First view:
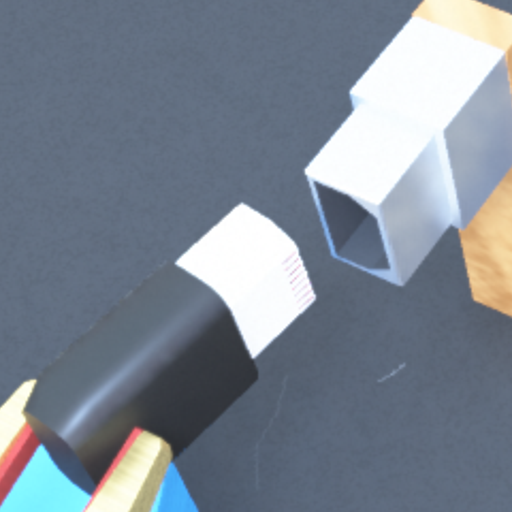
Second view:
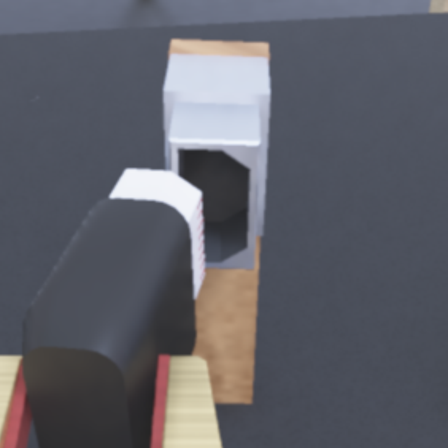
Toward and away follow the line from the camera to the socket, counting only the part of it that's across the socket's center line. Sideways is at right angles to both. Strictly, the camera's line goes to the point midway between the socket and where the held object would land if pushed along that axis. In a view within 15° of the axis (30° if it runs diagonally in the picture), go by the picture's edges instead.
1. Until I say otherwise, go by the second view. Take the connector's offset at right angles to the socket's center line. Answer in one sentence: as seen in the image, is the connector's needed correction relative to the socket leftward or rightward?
Its needed correction is rightward.
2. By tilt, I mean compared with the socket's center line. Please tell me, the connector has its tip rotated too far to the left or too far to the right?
Too far to the right.
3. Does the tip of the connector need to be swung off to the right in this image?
No.
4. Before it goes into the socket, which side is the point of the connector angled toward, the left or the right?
It's angled toward the right.
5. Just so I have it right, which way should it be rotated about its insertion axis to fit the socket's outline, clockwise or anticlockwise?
Clockwise
